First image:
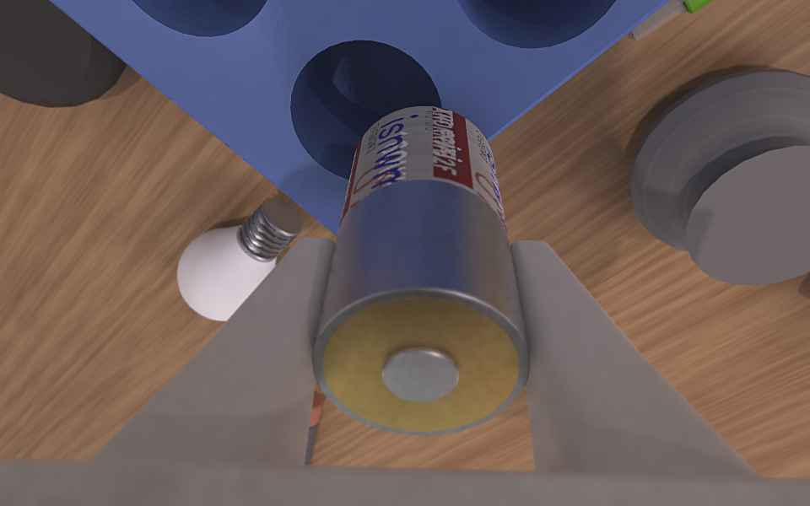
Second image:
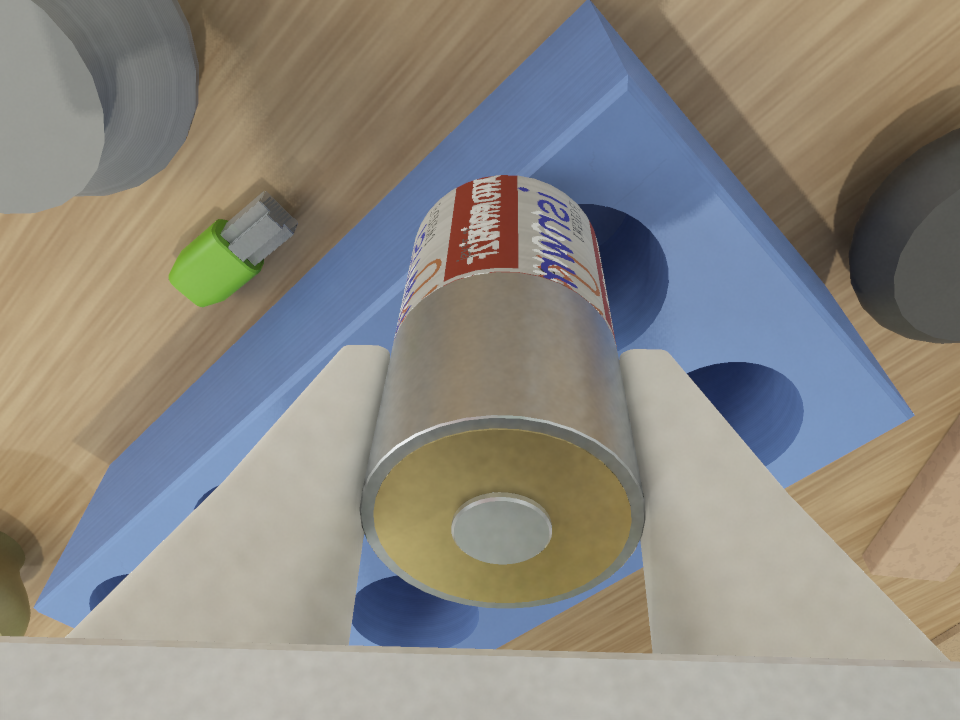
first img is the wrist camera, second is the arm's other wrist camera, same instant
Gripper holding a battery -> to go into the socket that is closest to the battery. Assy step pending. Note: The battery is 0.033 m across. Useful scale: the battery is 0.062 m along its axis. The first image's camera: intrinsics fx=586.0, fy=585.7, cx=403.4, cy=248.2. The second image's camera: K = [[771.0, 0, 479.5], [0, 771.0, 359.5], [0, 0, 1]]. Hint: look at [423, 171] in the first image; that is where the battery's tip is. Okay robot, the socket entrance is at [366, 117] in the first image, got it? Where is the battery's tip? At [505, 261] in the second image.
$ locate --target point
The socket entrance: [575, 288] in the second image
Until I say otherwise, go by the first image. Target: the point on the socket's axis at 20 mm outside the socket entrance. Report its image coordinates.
[354, 158]

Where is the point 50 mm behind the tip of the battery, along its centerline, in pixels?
[421, 321]

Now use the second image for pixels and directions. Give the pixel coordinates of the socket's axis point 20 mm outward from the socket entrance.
[587, 349]

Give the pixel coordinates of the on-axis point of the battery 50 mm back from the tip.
[502, 458]

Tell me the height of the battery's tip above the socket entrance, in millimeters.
6.9 mm

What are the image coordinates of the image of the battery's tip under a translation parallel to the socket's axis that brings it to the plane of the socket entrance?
[504, 242]

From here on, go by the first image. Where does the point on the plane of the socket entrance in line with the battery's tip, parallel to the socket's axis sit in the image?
[424, 157]

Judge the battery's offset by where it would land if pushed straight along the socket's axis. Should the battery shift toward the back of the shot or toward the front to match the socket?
Toward the front

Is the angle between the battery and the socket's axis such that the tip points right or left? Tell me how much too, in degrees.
Left, 2 degrees

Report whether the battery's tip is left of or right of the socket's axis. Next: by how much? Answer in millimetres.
Right, 15.5 mm
